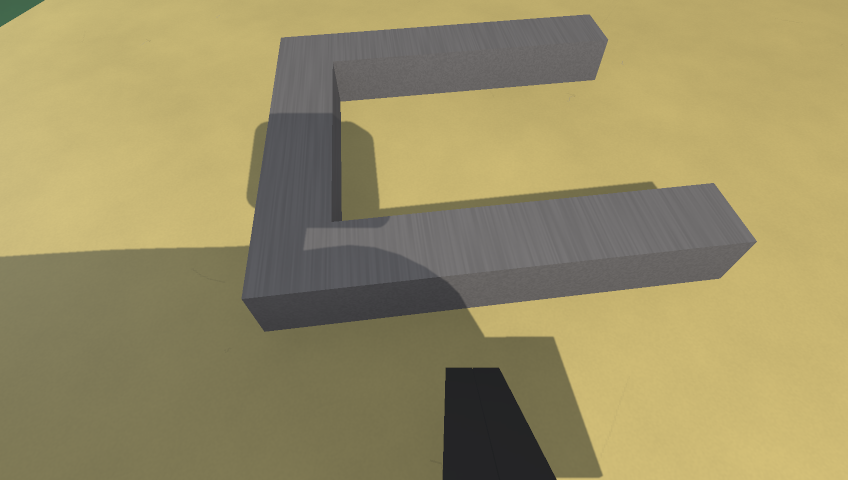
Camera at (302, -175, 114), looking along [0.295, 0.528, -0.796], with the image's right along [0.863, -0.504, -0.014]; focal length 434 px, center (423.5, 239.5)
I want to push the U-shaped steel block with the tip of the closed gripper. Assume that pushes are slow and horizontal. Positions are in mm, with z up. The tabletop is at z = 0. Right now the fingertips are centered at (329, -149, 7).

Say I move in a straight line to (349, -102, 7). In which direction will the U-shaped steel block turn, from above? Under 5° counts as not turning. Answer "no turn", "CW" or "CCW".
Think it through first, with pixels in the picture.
The push goes from (471, 388) to (440, 225).
In the picture, it goes mostly up.
The center of mass is at (426, 140). Projected to the push's height, it's at (426, 146).
The push's line passes through the center of mass.
Pushing up, through the center of mass, slides it with almost no turn.
Answer: no turn

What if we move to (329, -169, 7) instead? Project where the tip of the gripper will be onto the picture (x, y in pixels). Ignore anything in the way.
(522, 466)
